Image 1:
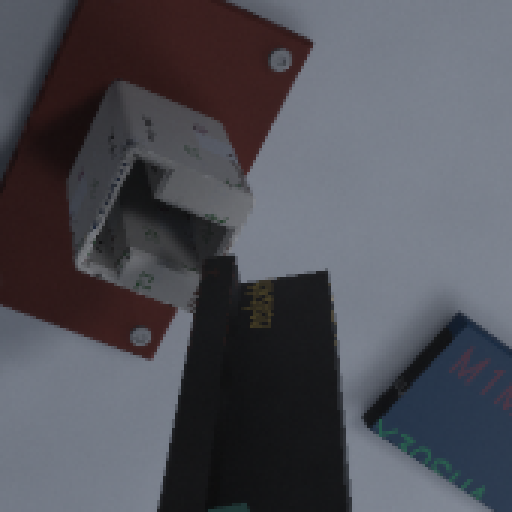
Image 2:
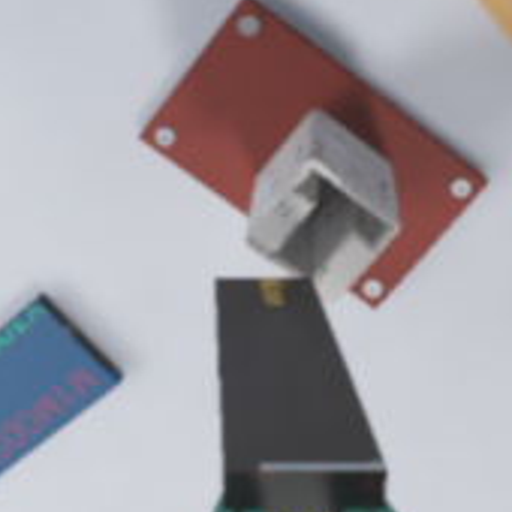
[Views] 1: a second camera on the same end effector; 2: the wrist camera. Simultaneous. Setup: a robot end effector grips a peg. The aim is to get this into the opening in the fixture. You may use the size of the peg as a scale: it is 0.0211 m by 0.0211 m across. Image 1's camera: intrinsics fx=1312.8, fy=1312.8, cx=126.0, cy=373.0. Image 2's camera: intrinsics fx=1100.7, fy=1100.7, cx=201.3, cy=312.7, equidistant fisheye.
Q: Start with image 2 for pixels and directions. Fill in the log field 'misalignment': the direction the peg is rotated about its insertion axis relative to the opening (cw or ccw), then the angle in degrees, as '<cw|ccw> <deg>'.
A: ccw 36.3
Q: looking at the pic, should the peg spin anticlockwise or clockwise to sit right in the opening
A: clockwise
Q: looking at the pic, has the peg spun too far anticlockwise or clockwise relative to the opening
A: anticlockwise
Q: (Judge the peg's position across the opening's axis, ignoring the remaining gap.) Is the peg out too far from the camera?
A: Yes
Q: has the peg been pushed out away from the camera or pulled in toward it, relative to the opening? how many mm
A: pushed out away from the camera, 16.7 mm
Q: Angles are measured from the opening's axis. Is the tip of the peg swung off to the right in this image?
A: No.
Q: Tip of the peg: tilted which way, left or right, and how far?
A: 5.9° to the left
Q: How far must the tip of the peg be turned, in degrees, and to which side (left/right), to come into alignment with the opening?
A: 5.9 degrees, right
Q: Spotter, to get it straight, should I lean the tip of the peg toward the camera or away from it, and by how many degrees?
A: Toward the camera, 10.0°
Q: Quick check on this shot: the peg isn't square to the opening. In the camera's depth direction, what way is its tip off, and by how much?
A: Away from the camera, 10.0°
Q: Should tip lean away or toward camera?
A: toward
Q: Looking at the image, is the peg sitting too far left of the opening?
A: Yes
